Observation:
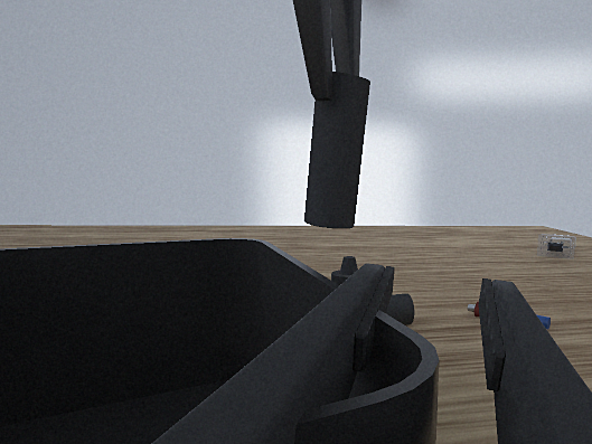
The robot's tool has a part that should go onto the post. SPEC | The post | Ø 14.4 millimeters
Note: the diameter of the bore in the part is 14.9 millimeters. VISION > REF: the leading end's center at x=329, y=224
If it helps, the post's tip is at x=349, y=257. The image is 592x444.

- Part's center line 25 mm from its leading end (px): x=336, y=157
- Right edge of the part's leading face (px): x=354, y=226
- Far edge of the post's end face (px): x=349, y=256
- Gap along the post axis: 12 mm
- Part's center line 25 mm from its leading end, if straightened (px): x=329, y=156
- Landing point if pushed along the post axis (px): x=329, y=254

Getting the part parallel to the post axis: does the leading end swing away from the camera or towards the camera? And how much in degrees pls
Towards, 2°

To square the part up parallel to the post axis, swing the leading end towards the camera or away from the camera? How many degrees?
Towards, 2°

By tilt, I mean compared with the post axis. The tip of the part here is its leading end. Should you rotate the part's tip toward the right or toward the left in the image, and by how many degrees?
Toward the right, 6°
